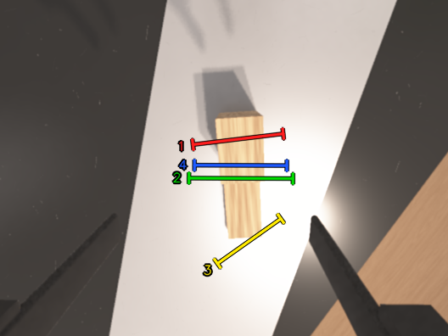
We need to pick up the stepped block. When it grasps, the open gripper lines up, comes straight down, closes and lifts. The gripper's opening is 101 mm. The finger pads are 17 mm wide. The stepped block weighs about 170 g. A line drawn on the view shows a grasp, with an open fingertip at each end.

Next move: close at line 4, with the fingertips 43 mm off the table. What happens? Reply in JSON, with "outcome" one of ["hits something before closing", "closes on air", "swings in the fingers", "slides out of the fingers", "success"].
{"outcome": "success"}
